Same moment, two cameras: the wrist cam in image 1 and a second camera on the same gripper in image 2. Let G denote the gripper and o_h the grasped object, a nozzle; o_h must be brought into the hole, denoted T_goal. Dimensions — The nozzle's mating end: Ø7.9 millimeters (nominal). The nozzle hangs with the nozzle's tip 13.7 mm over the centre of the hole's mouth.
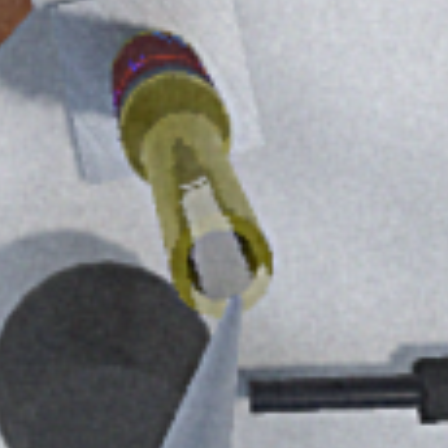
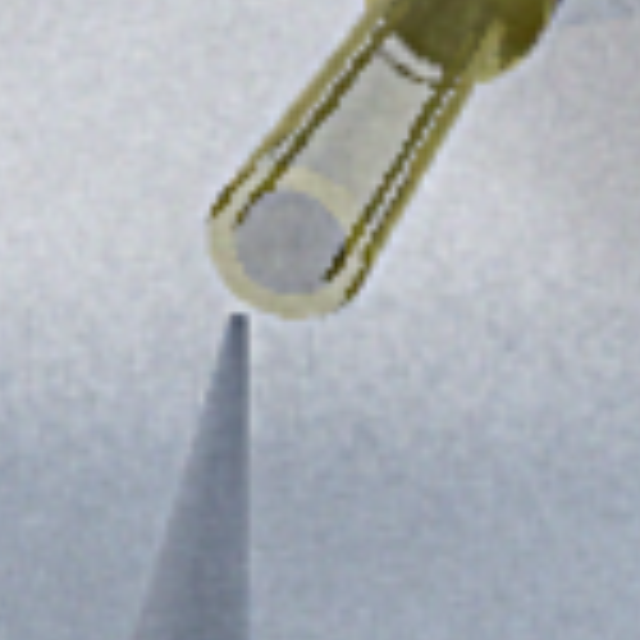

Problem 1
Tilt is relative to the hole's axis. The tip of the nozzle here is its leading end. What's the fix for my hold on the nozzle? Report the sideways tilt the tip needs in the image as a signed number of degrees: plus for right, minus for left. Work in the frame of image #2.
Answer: 13°

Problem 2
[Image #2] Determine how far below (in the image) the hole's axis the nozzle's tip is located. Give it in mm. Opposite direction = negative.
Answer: 0.4

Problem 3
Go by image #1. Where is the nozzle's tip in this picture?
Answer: (236, 301)

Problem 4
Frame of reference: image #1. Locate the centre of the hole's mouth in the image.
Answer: (221, 265)

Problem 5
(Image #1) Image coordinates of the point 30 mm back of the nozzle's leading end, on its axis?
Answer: (206, 416)

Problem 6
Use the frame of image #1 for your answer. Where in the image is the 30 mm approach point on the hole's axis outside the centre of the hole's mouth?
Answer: (256, 364)

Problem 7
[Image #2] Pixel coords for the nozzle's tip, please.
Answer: (238, 323)

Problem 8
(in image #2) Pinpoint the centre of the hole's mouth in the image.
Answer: (289, 243)

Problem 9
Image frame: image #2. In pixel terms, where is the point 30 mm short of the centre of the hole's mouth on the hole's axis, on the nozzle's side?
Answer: (167, 424)

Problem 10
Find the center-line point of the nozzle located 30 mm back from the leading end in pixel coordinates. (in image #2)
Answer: (207, 541)

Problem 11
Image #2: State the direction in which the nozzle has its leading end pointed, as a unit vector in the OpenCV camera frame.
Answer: [-0.16, -0.35, 0.92]

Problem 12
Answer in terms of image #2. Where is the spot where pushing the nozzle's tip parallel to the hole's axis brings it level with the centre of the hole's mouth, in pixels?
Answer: (288, 248)

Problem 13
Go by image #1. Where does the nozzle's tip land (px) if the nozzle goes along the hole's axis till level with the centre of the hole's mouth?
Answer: (222, 261)
